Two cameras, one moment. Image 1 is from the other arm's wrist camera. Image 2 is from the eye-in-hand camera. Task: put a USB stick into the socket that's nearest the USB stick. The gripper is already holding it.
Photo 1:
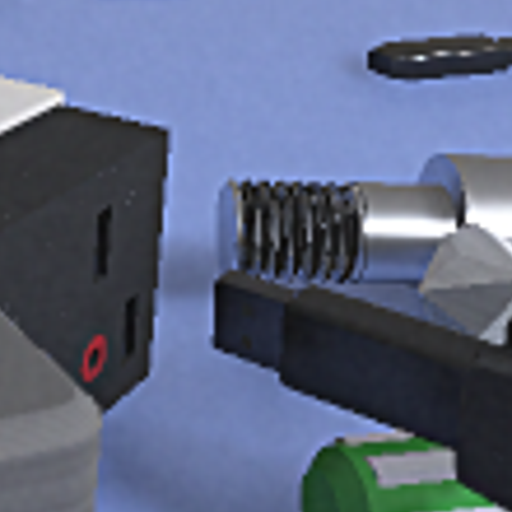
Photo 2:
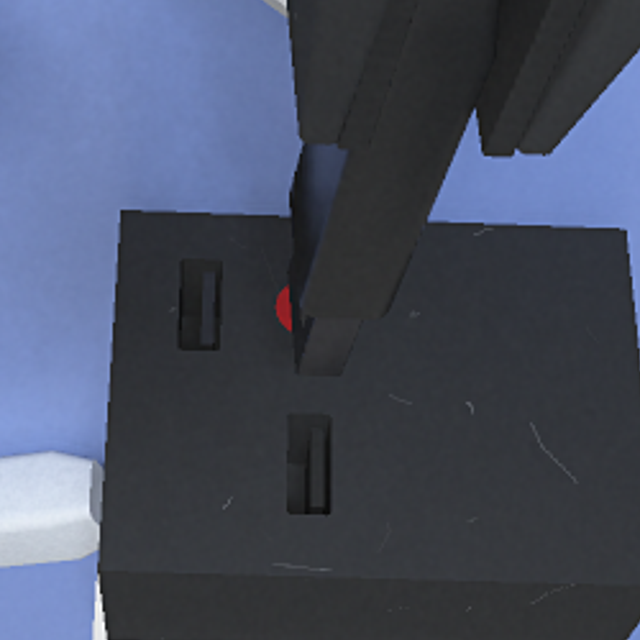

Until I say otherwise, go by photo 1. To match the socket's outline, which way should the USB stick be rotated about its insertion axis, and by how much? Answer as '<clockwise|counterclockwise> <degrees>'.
clockwise 5

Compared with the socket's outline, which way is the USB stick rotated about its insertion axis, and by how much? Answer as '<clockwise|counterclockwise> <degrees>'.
counterclockwise 5

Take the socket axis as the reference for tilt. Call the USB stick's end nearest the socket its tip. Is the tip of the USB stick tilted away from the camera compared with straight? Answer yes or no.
yes

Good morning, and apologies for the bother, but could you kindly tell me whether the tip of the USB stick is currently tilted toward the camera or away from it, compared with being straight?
Away

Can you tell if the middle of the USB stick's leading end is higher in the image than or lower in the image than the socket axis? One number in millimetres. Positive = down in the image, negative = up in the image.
4.0

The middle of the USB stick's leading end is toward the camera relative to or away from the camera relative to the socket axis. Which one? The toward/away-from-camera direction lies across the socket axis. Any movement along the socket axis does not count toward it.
Away

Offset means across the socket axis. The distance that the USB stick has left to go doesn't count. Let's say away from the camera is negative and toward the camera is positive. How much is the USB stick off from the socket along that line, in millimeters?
-3.1 mm

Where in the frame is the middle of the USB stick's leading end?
[220, 308]

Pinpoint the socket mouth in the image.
[101, 245]

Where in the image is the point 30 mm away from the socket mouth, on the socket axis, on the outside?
[287, 299]

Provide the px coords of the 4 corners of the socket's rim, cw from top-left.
[97, 214], [111, 205], [106, 276], [92, 286]

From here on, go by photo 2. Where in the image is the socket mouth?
[309, 463]

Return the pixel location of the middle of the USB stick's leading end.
[313, 323]

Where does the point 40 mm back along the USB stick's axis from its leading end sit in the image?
[411, 39]

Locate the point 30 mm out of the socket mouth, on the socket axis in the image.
[331, 309]

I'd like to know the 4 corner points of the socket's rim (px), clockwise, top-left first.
[287, 412], [330, 414], [331, 515], [286, 514]

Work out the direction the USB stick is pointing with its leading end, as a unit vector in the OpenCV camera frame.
[-0.16, 0.42, 0.89]

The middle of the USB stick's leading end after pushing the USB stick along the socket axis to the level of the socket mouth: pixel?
[300, 422]

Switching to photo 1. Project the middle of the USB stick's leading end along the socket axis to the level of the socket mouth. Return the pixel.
[102, 272]

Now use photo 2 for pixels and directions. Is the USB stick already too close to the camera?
No
